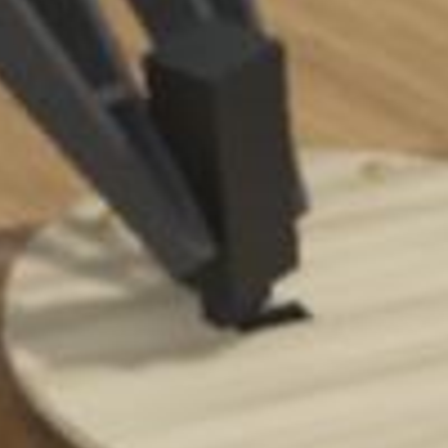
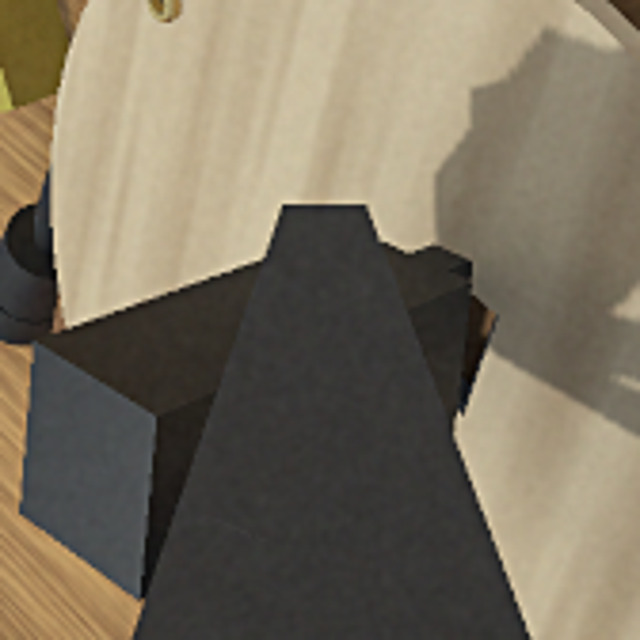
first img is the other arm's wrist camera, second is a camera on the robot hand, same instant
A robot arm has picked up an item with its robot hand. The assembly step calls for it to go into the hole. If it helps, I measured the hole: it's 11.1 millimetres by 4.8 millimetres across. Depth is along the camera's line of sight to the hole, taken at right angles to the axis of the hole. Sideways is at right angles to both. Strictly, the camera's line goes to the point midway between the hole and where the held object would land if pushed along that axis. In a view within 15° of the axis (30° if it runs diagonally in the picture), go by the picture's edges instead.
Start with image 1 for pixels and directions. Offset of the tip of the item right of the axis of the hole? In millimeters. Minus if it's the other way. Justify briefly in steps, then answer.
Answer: Tip at [238, 311], hole at [269, 317]
Gap along the axis ≈ 2.3 mm
Pushed straight in, it lands at [237, 325]
Its miss has a component of 31.2 px left
Scale that way ≈ 7.11 px/mm
Offset = 31.2 / 7.11 = 4.4 mm
Answer: -4.4

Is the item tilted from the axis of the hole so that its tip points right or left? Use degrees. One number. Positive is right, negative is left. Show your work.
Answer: Tip at [238, 311]
30 mm back along its center line: [219, 119]
If it were straight, that would be at [255, 110]
The difference has a component of 34.6 px left
At about 7.7 px/mm, that's 34.6 / 7.7 = 4.5 mm
Its tail end leans asin(4.5 / 30) = 9° that way, so its tip points right
Answer: 9

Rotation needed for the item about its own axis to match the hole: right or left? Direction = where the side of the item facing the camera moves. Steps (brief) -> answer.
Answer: Across its tip, its midline runs from [214, 327] to [262, 295]
Matched to the hole, that would run from [207, 323] to [269, 299]
So it's rolled about 18° right
Answer: left

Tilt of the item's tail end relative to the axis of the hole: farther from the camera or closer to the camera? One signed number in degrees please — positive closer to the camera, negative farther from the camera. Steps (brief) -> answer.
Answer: If it were straight, the item would be seen about 60° from end-on
It's seen about 56° from end-on
Its tail end leans 60 - 56 = 4° closer to the camera, so its tip points farther from the camera
Answer: 4

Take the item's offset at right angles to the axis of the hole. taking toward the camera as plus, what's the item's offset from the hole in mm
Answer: +3.2 mm

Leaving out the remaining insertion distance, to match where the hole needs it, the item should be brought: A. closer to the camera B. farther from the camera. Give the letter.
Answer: B
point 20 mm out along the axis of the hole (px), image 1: [281, 188]
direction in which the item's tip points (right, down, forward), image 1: [0.11, 0.75, 0.65]
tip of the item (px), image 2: [449, 307]
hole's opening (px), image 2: [455, 344]
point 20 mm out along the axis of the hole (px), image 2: [289, 448]
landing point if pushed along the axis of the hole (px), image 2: [466, 297]

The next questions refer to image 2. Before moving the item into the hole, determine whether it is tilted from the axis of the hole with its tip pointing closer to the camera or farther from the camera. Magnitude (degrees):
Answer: farther, 9°

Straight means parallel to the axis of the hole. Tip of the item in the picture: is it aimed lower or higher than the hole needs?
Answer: lower

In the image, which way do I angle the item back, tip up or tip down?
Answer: Tip up
